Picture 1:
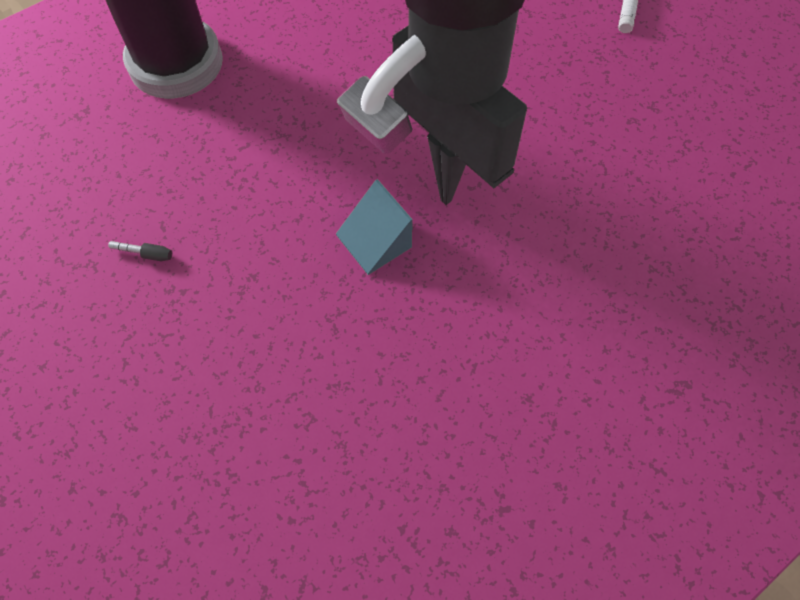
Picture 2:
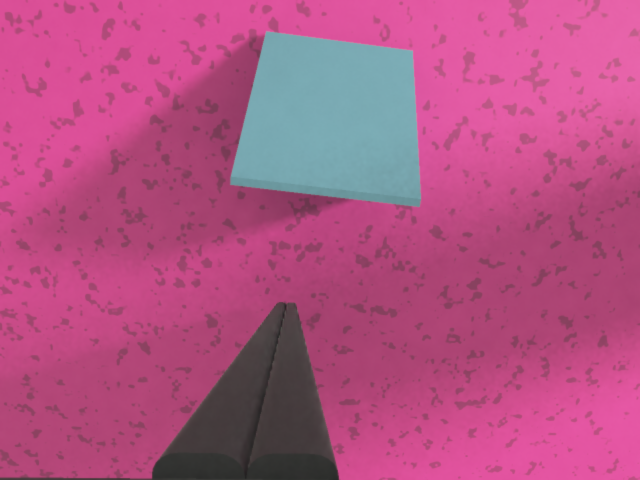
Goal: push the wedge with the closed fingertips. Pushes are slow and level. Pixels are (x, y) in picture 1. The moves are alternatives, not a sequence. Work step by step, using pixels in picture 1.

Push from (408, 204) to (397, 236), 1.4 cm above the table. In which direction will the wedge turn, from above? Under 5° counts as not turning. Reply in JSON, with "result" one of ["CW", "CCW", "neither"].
Center of mass: (379, 227)
Looking along the push, its line passes 1.6 cm left of the center of mass.
Pushing on the left turns it clockwise.
Answer: {"result": "CW"}

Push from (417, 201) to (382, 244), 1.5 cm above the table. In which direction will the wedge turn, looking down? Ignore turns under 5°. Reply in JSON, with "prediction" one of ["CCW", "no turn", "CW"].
Center of mass: (379, 227)
Looking along the push, its line passes 1.1 cm left of the center of mass.
Pushing on the left turns it clockwise.
Answer: {"prediction": "CW"}

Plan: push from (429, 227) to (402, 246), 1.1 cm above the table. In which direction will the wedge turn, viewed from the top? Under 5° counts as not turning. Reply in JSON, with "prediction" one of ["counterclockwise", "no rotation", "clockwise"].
Center of mass: (379, 227)
Looking along the push, its line passes 2.3 cm left of the center of mass.
Pushing on the left turns it clockwise.
Answer: {"prediction": "clockwise"}

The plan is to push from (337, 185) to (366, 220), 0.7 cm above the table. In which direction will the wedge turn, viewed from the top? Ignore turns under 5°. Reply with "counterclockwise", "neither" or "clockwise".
Center of mass: (379, 227)
Looking along the push, its line passes 0.2 cm right of the center of mass.
That leaves almost no lever to turn it.
Answer: neither
